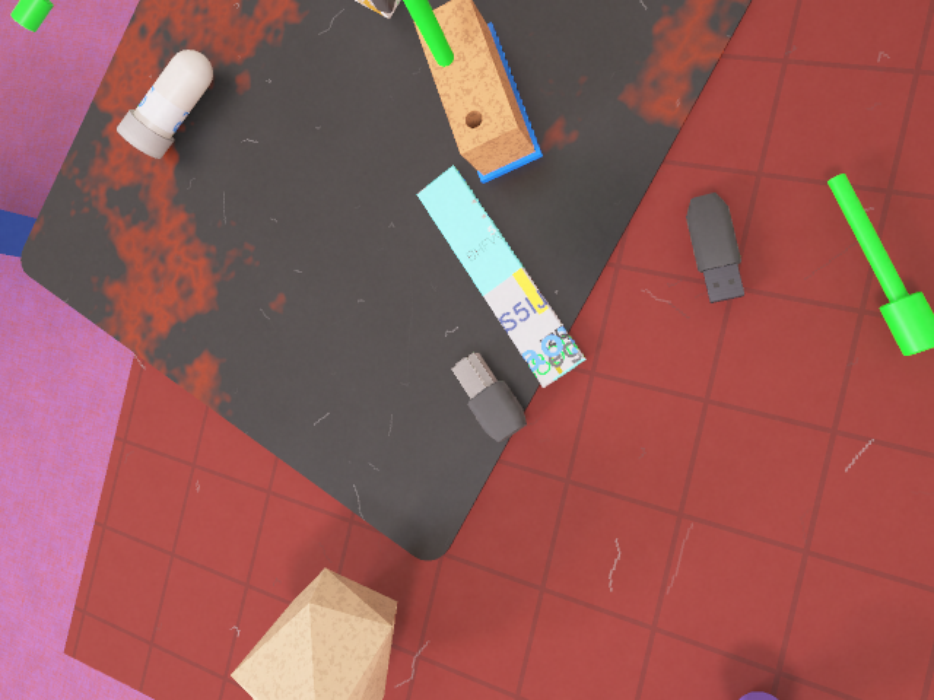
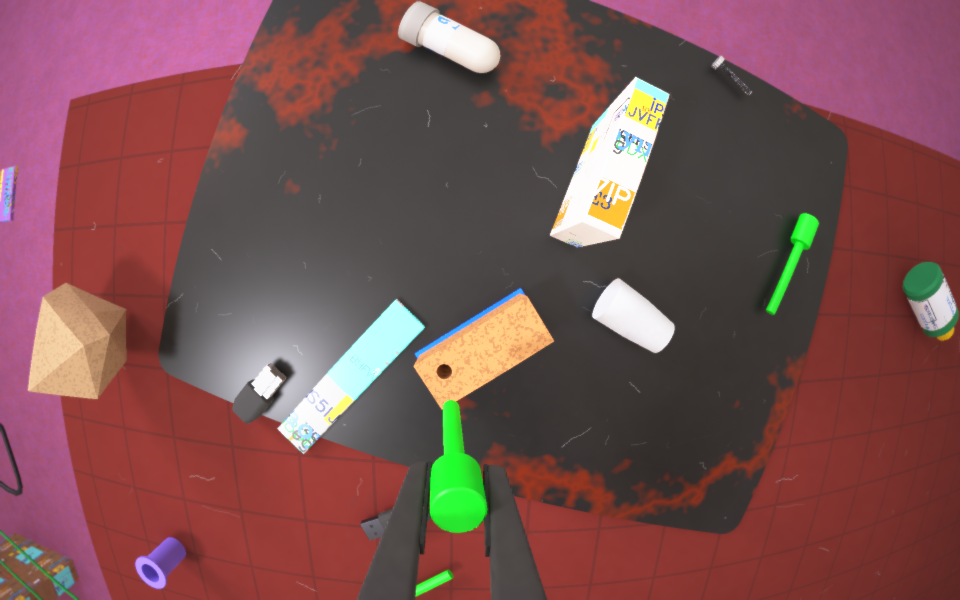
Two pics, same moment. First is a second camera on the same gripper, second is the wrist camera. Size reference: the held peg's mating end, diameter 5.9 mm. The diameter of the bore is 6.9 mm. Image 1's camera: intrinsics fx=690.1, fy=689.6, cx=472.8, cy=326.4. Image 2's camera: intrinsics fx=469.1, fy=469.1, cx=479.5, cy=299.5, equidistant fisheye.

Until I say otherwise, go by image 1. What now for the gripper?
Tilt the held peg's back end 6° left, pivoting on its tip. Move the held peg 4.7 mm left and 3.3 mm down in the image. Then slide it straight in.
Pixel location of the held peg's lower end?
(445, 57)
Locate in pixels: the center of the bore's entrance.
(473, 119)
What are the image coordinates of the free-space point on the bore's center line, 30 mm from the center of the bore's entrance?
(445, 86)
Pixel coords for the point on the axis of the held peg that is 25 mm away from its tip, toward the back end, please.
(422, 13)
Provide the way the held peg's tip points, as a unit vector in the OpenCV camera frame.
[0.21, 0.11, 0.97]
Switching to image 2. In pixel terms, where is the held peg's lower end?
(451, 407)
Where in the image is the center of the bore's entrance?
(444, 371)
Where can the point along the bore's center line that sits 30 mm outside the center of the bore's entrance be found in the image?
(440, 388)
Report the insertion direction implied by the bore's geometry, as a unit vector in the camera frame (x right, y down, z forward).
[-0.03, -0.06, 1.00]
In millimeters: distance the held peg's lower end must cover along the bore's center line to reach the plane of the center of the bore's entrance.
42.5 mm
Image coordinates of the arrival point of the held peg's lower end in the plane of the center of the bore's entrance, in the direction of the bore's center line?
(453, 380)
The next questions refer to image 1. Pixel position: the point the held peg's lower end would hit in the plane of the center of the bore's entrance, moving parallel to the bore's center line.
(485, 109)
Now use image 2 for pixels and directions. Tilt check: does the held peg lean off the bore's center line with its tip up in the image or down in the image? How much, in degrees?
Up, 6°
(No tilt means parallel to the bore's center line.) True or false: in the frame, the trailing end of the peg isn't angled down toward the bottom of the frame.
False
